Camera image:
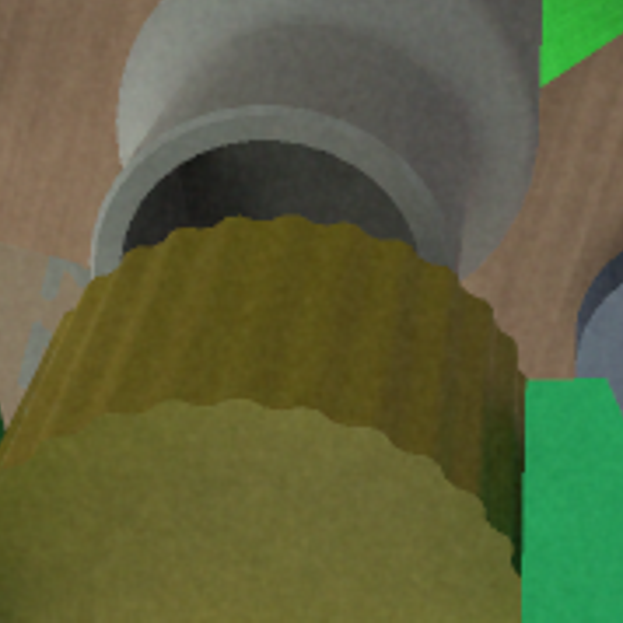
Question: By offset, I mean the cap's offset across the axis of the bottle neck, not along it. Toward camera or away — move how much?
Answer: 1 mm toward the camera.
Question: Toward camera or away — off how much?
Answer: 1 mm away from the camera.
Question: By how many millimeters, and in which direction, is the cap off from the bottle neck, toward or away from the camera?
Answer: 1 mm away from the camera
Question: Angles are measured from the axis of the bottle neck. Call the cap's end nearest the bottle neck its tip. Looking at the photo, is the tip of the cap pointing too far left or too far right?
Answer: It's pointing too far left.
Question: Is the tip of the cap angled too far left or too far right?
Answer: Too far left
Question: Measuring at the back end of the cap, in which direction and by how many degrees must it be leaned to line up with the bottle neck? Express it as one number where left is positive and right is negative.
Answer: +3°
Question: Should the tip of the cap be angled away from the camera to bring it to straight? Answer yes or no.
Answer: yes
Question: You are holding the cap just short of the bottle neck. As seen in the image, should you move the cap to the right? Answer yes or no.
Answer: No
